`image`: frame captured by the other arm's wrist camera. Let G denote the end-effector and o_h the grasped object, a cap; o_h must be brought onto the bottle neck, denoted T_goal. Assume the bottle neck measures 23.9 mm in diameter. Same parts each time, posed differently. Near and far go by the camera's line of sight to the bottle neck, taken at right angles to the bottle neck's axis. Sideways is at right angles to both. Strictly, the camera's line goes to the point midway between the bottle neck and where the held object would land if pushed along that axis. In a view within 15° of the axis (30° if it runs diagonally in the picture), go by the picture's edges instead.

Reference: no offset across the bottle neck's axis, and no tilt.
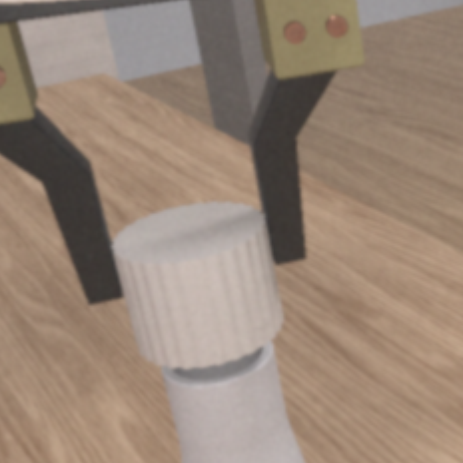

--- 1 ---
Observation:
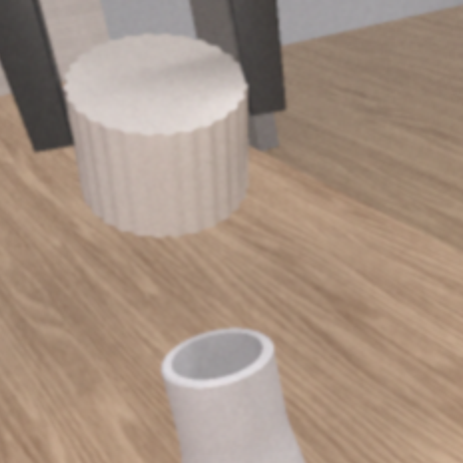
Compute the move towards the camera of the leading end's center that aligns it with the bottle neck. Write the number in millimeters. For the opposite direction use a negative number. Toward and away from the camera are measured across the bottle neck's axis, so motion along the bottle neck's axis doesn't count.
-5.2
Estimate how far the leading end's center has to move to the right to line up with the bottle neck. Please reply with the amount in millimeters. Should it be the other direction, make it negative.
2.2
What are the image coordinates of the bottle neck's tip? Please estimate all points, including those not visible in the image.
(217, 355)
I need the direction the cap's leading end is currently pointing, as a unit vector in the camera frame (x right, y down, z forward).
[-0.16, 0.70, 0.69]

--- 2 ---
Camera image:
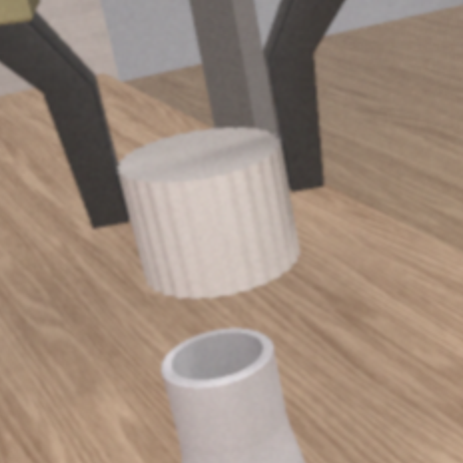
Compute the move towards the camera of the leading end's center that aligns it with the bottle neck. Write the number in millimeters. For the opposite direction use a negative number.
-6.3
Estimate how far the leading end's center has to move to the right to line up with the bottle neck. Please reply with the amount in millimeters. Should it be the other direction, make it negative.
-5.2
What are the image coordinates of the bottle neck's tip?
(217, 355)
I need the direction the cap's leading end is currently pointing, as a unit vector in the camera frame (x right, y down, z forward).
[0.08, 0.89, 0.44]

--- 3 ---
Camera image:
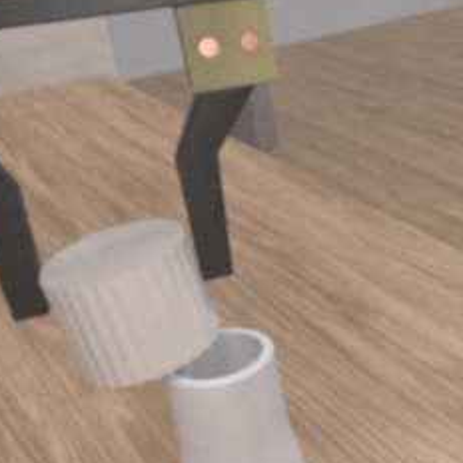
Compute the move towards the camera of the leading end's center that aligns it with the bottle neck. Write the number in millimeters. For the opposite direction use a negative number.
7.7
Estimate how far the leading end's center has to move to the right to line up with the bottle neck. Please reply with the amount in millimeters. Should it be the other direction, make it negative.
12.8
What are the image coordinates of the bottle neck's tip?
(217, 355)
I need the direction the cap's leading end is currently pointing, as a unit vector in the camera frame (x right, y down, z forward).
[0.19, 0.87, 0.45]
